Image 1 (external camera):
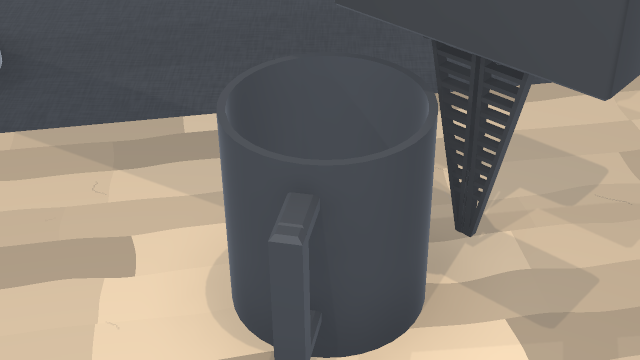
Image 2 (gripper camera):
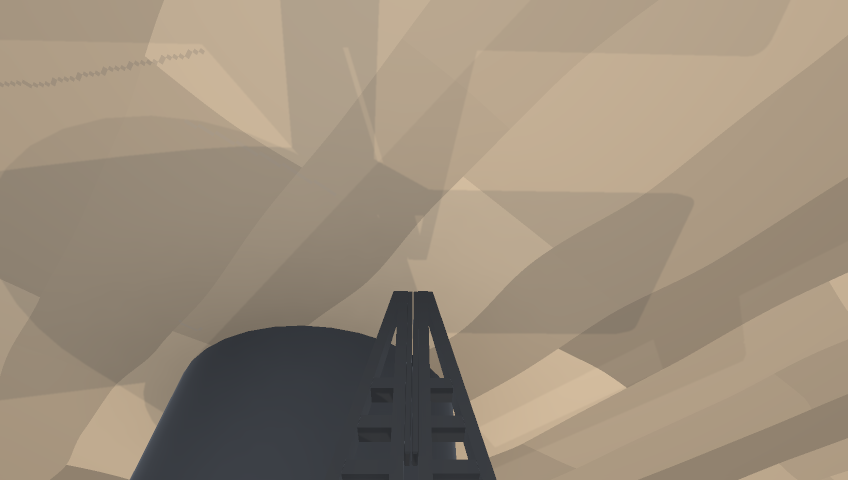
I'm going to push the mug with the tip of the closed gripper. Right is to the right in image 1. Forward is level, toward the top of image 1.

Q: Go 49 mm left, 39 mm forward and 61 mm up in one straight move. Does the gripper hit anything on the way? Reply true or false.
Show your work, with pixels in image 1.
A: Path of the gripper's tip: (465, 231) to (359, 74)
Height above the table: 9 mm to 71 mm
Nothing is in the way.
Answer: false
